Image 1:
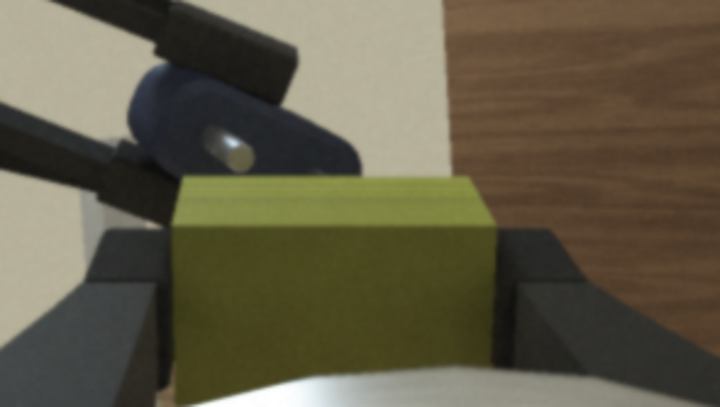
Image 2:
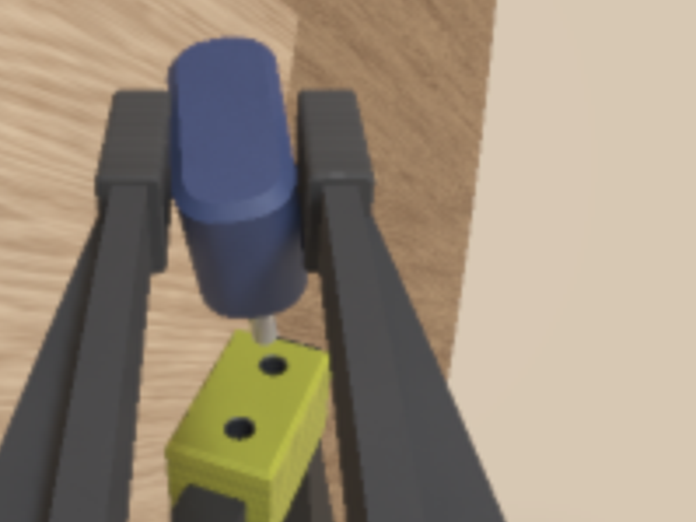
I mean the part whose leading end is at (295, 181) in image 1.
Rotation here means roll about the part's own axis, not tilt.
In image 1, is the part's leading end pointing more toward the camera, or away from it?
toward

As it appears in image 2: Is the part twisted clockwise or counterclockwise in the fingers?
counterclockwise
